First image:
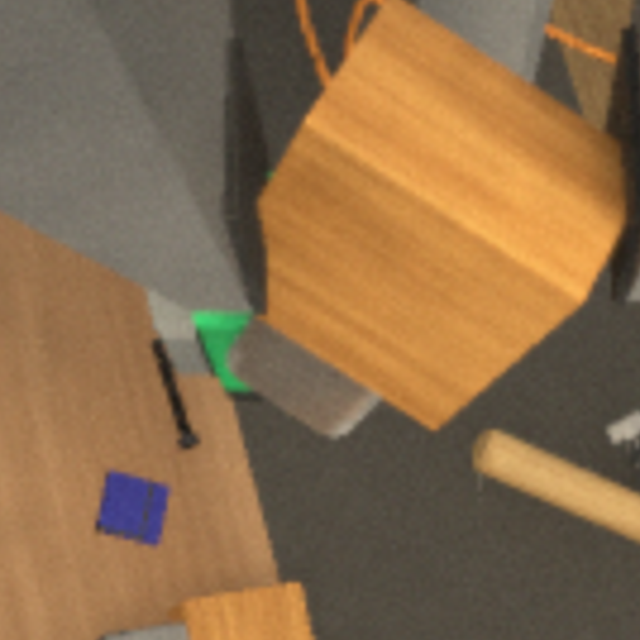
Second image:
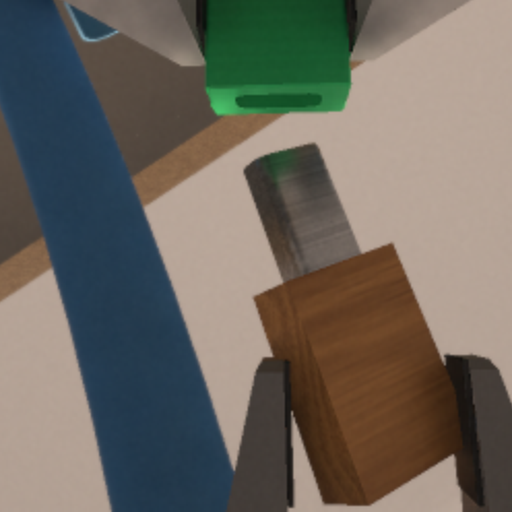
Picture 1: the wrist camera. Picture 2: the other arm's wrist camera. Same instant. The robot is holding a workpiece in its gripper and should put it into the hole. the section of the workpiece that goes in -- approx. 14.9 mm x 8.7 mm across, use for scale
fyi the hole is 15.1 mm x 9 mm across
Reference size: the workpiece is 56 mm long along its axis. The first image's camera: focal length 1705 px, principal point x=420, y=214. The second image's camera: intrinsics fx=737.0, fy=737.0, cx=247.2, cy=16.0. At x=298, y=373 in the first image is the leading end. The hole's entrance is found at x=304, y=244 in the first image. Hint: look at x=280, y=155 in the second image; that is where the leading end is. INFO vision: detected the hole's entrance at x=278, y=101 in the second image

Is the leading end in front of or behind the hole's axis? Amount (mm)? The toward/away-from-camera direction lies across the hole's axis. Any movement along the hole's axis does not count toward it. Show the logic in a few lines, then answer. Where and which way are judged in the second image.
The second image: leading end at x=280, y=155, hole at x=278, y=101
The first image: leading end at x=298, y=373, hole at x=304, y=244
Let g be the gap along the axis, d the offset away from the second image's camera, and s the offset to the right in the second image
s ≈ -0.1 mm
In the second image it looks 10.6 mm out along the axis: 0.97 g + 0.26 d = 10.6
In the first image it looks -12.8 mm out along the axis: 0.39 g - 0.9 d - 0.19 s = -12.8
Solving: g = 6.4 mm, d = 17.0 mm
=> behind, 17.0 mm
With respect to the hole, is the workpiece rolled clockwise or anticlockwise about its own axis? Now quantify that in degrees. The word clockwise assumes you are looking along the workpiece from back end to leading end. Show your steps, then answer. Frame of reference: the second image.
Across its leading end, its midline runs from x=249, y=163 to x=308, y=148
Matched to the hole, that would run from x=245, y=168 to x=313, y=143
So it's rolled about 30° clockwise
=> clockwise, 30 degrees
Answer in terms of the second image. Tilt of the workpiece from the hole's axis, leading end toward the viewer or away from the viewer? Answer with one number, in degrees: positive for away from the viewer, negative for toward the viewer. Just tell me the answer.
0
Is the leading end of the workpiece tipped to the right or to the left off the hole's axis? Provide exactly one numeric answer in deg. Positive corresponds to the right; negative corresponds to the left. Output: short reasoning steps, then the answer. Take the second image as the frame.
Leading end at x=280, y=155
50 mm back along its center line: x=385, y=431
If it were straight, that would be at x=289, y=450
The difference has a component of 97.0 px to the right
At about 5.92 px/mm, that's 97.0 / 5.92 = 16.4 mm
Its back end leans asin(16.4 / 50) = 19° that way, so its leading end points to the left
=> -19
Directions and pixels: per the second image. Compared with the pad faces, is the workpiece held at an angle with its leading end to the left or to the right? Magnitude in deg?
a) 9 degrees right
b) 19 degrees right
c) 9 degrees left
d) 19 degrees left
d
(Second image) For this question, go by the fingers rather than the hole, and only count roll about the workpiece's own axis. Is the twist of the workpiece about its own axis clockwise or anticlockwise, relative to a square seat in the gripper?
clockwise
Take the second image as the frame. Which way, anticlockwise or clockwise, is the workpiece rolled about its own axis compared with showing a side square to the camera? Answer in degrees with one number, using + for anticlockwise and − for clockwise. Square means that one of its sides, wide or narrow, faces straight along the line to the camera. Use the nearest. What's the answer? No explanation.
-33
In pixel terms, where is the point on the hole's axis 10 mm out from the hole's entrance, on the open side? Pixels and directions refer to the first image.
x=296, y=208
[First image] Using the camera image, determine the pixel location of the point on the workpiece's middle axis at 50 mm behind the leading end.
x=457, y=178
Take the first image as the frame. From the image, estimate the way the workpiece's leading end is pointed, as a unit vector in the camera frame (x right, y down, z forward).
[-0.31, 0.38, 0.87]
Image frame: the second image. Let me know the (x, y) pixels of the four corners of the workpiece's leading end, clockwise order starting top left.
x=240, y=170, x=259, y=156, x=319, y=141, x=298, y=155
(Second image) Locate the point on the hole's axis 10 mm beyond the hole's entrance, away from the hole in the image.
x=280, y=157
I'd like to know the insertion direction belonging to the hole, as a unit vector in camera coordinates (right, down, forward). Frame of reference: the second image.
[-0.01, -0.93, 0.37]
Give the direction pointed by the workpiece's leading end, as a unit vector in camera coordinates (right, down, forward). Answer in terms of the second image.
[-0.34, -0.87, 0.36]
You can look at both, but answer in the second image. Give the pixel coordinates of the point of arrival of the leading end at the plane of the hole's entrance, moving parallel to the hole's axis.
x=279, y=123
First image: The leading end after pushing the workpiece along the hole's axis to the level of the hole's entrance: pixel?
x=303, y=392
